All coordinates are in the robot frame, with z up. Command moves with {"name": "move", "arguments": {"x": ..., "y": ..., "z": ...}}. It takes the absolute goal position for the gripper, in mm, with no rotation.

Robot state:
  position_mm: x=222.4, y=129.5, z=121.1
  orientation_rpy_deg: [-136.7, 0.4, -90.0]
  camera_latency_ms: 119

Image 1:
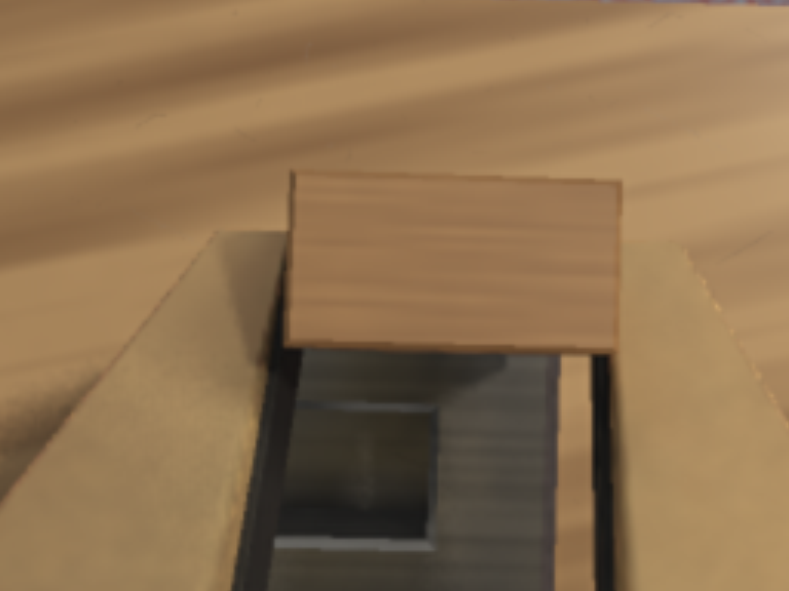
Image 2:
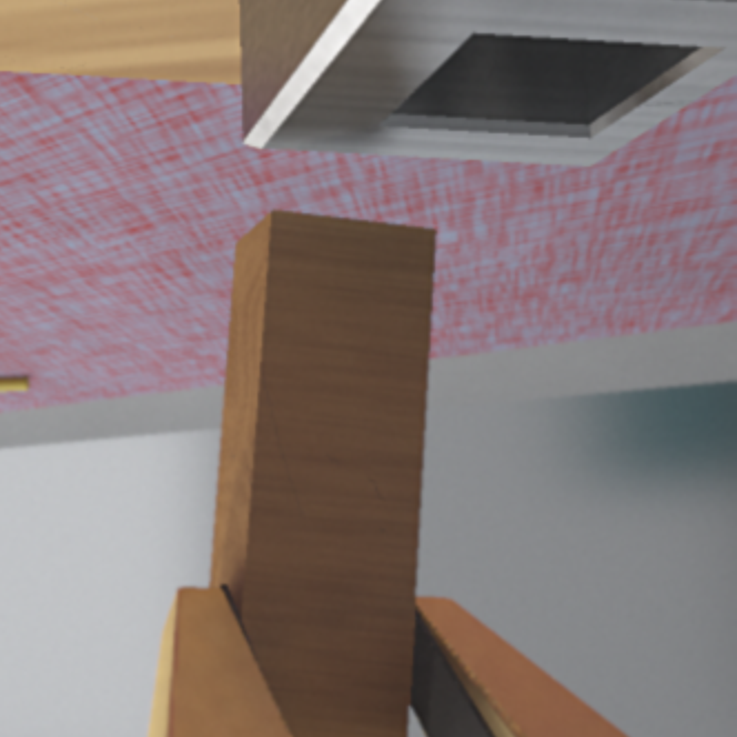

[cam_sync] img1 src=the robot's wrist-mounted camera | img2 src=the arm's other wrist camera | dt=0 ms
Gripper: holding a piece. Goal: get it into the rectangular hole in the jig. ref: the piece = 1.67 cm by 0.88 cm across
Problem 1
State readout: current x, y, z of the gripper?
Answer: x=222.4, y=129.5, z=121.1
